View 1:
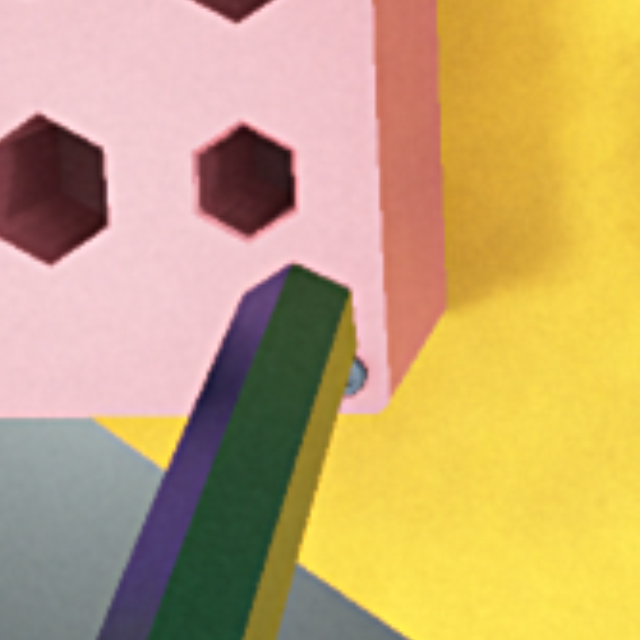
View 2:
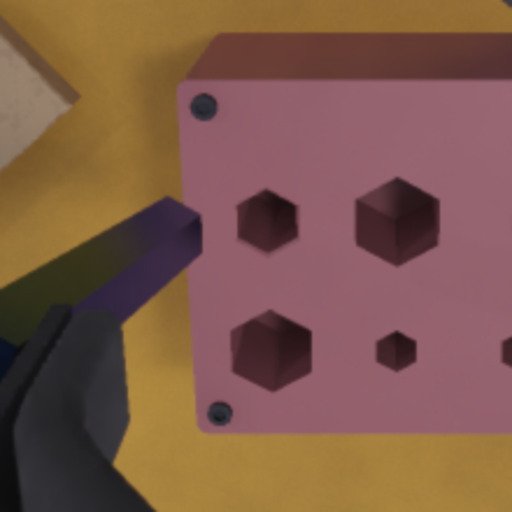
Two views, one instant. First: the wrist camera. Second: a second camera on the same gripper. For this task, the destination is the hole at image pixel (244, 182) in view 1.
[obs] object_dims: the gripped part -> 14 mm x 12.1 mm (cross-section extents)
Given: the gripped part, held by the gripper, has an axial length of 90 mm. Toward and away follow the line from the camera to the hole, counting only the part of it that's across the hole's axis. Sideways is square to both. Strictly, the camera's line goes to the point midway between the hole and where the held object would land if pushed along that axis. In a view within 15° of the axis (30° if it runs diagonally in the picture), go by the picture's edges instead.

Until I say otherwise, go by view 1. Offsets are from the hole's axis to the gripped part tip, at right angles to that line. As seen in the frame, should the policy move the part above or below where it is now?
Above
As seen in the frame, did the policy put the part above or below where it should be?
Below
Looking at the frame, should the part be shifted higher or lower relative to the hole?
Higher
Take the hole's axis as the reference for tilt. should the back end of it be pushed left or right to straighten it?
left
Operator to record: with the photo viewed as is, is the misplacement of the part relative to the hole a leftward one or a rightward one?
Rightward
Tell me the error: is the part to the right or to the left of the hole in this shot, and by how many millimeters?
To the right, 14 millimeters
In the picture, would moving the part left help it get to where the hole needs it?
Yes
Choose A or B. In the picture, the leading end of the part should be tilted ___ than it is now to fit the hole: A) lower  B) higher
A
